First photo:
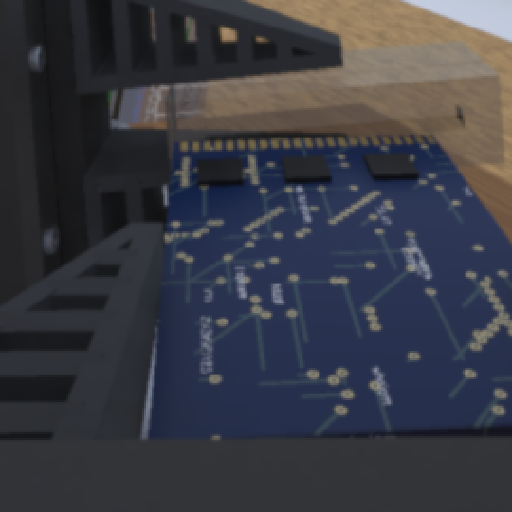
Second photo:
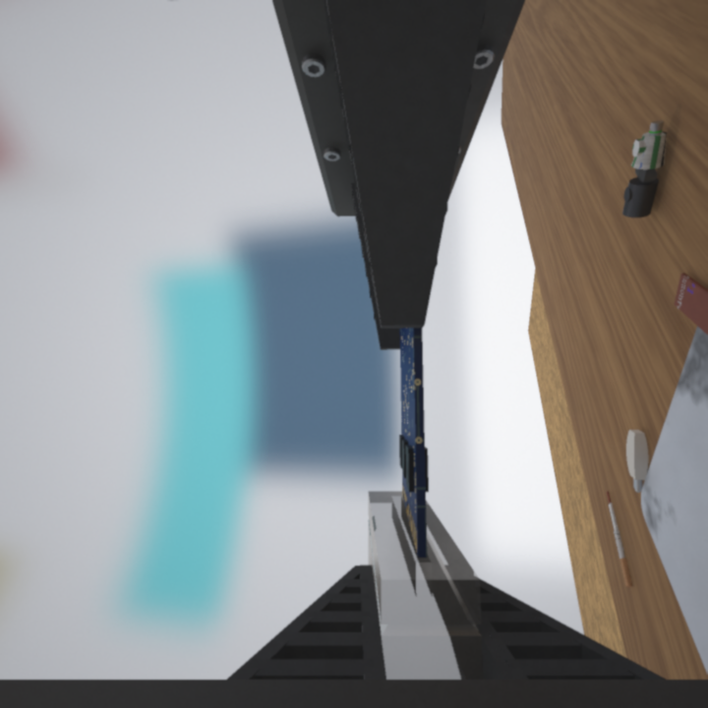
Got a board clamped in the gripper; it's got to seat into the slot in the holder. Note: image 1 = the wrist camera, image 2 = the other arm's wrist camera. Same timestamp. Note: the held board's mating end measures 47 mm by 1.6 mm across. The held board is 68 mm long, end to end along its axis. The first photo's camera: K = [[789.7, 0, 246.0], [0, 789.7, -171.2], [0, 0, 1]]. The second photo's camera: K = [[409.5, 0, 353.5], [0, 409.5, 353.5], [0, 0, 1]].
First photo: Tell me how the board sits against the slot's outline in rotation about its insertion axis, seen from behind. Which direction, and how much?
Clockwise, 4 degrees
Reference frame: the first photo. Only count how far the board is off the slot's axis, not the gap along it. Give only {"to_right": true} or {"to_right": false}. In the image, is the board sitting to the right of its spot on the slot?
{"to_right": false}
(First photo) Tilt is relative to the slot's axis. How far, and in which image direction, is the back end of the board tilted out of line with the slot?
2° to the right
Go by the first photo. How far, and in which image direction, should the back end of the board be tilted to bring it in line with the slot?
2° to the left
